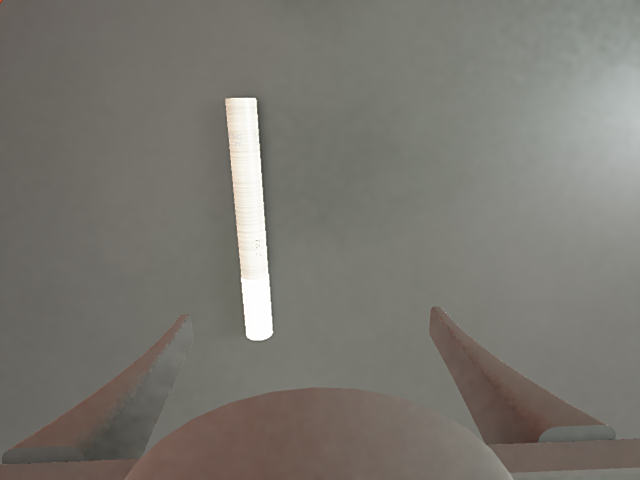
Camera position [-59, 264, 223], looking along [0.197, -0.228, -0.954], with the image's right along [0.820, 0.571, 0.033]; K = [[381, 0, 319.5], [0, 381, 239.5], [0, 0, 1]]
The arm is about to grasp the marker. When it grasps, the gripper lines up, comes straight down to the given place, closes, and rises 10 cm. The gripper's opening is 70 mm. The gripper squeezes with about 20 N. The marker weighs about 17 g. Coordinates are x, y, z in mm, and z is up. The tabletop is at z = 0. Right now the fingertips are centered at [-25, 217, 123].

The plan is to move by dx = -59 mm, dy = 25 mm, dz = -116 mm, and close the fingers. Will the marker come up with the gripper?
Yes

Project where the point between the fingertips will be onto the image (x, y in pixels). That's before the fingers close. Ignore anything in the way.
[245, 127]

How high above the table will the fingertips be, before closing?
7 mm

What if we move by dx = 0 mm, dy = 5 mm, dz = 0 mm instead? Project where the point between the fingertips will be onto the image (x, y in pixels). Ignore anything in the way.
[321, 312]

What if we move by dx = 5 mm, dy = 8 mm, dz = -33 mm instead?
[334, 271]
